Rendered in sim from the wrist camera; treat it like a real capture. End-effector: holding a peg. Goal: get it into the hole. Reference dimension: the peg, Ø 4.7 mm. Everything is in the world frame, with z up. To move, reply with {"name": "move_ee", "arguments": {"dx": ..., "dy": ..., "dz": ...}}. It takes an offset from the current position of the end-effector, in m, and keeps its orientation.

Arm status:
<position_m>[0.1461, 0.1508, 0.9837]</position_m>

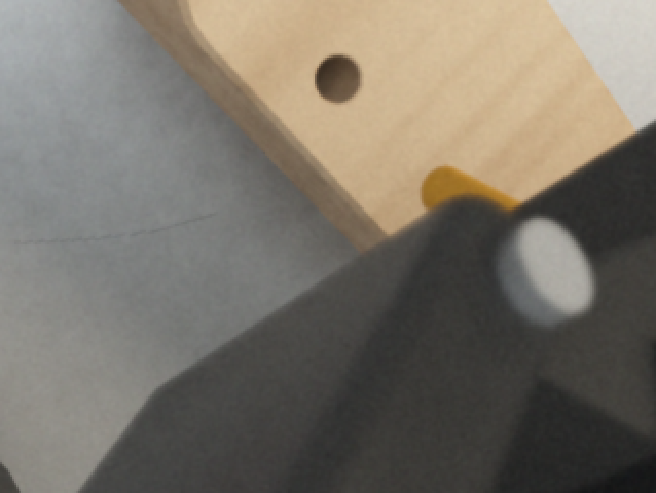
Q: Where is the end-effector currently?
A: [0.1461, 0.1508, 0.9837]

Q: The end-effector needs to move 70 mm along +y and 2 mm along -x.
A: {"name": "move_ee", "arguments": {"dx": -0.0020, "dy": 0.0700, "dz": 0.0000}}
